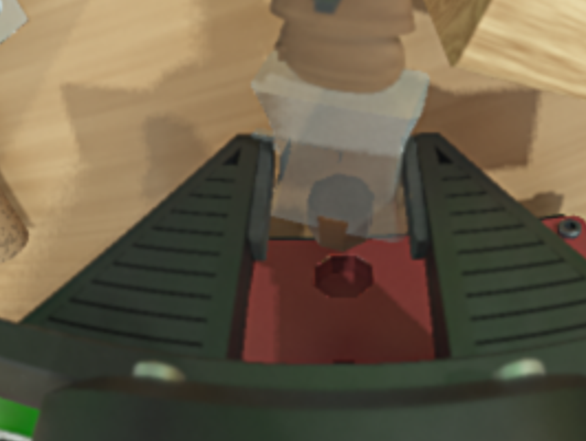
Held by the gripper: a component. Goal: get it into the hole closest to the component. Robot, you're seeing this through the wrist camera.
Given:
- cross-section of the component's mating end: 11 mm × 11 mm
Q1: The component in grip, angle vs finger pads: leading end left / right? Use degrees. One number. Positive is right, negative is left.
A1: 0
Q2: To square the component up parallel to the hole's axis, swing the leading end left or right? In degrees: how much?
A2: Right, 2°
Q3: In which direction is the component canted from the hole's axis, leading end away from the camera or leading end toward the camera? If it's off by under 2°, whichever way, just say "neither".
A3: Away
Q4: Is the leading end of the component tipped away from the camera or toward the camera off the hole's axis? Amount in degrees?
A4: Away, 10°
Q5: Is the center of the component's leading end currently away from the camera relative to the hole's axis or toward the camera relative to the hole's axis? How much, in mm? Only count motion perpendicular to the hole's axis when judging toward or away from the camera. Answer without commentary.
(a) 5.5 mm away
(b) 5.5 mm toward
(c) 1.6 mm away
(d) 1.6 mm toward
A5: b
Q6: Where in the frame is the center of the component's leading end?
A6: (340, 227)
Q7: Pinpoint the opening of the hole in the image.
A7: (343, 275)
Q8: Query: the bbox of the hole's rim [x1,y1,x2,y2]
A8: [313, 254, 373, 297]
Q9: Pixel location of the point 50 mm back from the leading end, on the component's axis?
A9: (340, 2)
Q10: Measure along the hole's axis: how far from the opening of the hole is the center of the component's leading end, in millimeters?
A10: 20.5 mm
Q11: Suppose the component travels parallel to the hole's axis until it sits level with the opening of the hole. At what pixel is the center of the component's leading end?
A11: (344, 293)
